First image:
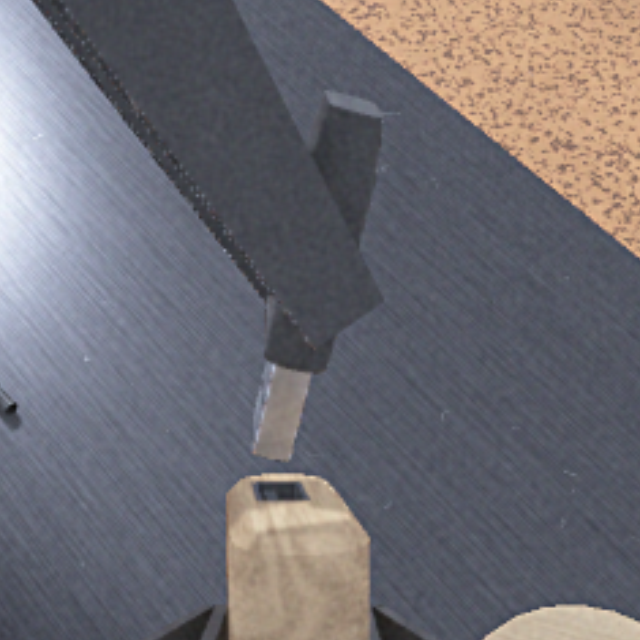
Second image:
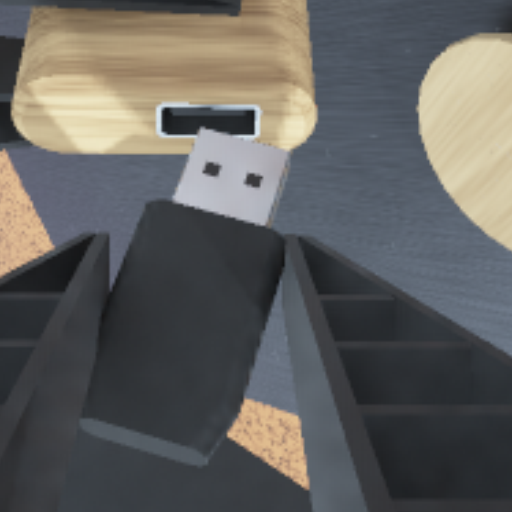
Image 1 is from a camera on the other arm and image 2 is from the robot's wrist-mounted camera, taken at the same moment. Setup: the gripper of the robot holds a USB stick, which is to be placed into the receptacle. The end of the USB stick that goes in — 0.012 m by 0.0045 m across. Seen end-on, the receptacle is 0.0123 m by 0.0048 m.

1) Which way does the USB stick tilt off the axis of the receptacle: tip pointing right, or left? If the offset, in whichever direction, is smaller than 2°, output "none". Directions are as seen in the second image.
Right
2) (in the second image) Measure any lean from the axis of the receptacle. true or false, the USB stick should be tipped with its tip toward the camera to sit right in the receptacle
false
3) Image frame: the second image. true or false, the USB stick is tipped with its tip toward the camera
true
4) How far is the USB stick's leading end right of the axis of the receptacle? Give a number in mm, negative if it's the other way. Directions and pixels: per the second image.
4.7
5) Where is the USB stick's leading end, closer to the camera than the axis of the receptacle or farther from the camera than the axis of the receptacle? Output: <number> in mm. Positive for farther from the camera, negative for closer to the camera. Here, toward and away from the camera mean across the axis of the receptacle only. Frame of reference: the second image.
-0.6
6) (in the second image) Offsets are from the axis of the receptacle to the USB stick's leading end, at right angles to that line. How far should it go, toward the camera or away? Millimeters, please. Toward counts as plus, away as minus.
-0.6 mm
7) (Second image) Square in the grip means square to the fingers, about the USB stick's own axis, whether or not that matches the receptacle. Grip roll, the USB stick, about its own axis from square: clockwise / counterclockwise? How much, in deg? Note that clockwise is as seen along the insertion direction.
0°
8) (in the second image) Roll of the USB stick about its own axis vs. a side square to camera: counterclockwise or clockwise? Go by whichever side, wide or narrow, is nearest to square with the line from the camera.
Counterclockwise
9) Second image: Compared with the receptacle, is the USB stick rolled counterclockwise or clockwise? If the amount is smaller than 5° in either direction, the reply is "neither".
neither
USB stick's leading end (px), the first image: (270, 439)
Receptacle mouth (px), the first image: (279, 491)
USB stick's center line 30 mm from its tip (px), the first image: (331, 190)
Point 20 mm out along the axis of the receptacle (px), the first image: (279, 316)
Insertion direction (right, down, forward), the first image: [-0.01, 0.98, 0.17]
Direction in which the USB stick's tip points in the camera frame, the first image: [-0.25, 0.87, 0.42]
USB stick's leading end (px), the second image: (245, 147)
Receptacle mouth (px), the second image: (208, 121)
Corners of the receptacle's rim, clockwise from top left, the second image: (160, 107), (255, 108), (254, 134), (161, 133)
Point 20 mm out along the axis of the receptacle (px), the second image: (206, 238)
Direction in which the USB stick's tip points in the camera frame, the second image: [0.27, -0.78, 0.56]
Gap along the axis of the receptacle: 5.5 mm
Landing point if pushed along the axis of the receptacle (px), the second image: (244, 117)
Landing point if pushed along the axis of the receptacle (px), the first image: (270, 484)
